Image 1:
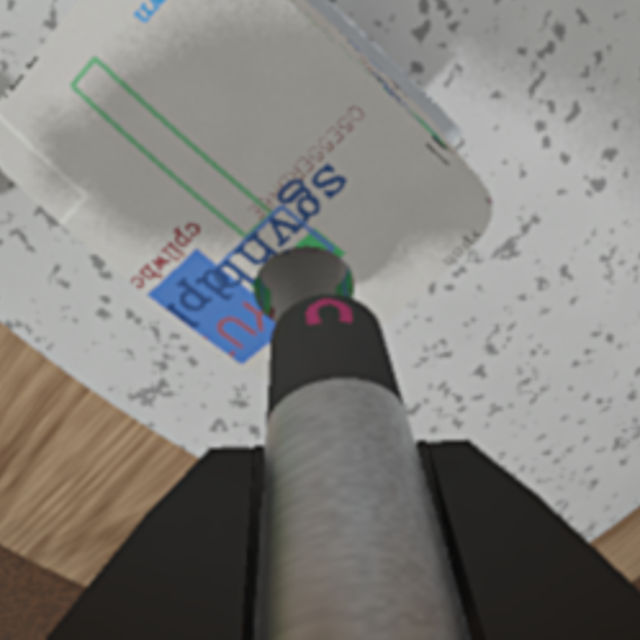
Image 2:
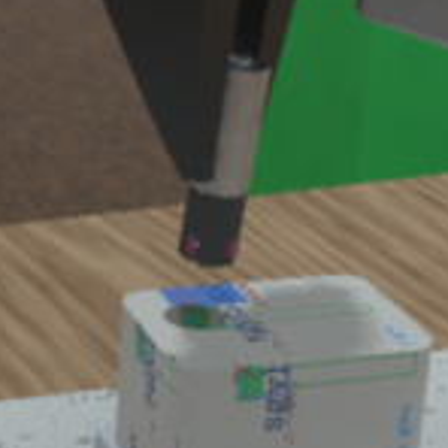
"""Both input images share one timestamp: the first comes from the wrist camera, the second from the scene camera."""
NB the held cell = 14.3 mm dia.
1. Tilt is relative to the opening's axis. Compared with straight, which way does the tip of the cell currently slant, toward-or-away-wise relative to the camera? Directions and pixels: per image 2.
Away from the camera

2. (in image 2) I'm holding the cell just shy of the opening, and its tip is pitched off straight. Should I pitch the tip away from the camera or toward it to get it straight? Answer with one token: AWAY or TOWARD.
TOWARD

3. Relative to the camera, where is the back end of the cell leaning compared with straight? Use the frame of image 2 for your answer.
Toward the camera

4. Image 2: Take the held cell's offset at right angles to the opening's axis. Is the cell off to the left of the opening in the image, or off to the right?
It's off to the right.

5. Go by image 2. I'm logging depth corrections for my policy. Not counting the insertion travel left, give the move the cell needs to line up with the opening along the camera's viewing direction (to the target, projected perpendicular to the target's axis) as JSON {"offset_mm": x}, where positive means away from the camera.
{"offset_mm": 3.4}

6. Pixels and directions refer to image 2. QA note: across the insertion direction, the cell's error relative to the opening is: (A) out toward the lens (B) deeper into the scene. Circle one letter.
A

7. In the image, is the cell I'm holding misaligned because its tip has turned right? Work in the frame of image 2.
No
